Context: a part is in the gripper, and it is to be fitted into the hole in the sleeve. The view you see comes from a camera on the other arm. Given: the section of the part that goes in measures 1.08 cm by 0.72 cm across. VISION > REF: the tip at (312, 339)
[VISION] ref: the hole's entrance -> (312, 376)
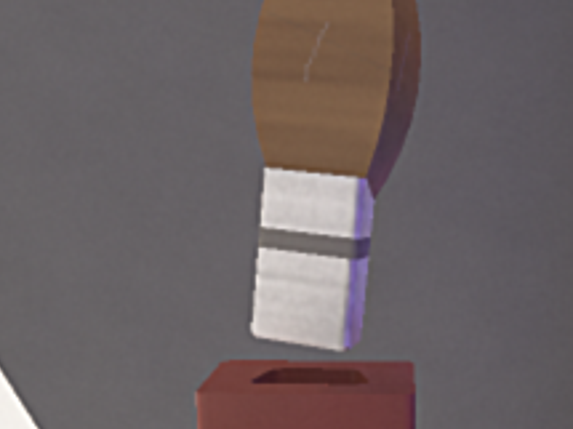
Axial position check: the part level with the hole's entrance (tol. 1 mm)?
no

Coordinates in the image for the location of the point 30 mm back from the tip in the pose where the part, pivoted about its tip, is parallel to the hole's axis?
(310, 37)

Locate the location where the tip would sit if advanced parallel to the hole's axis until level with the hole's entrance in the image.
(312, 380)

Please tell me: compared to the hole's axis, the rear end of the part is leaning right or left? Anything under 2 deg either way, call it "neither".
right

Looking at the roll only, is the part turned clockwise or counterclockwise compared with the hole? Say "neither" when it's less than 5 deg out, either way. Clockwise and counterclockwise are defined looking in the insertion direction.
clockwise

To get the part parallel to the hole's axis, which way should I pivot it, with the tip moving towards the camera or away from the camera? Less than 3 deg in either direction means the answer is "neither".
neither

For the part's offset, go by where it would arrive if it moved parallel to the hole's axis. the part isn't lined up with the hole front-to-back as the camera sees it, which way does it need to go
back, away from the camera
